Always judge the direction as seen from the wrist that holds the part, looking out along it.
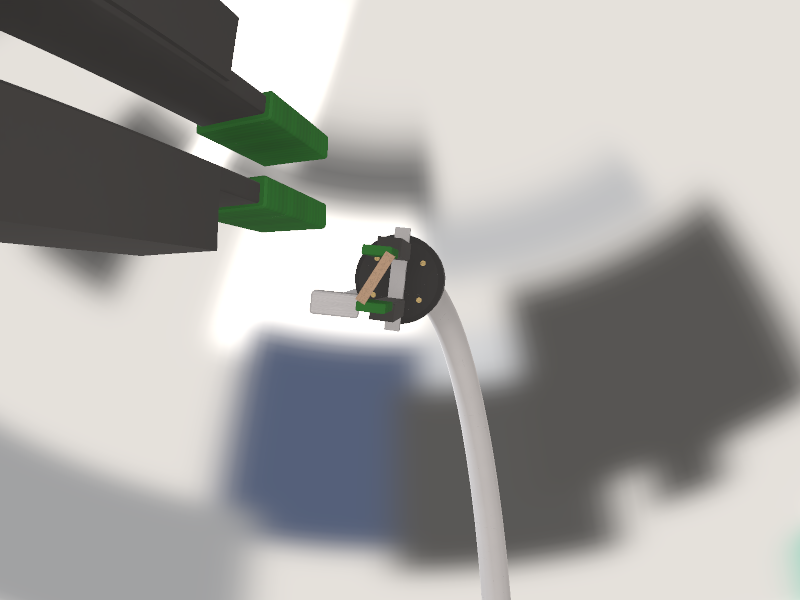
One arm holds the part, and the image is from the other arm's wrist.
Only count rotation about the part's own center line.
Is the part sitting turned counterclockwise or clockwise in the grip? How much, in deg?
Counterclockwise, 26°
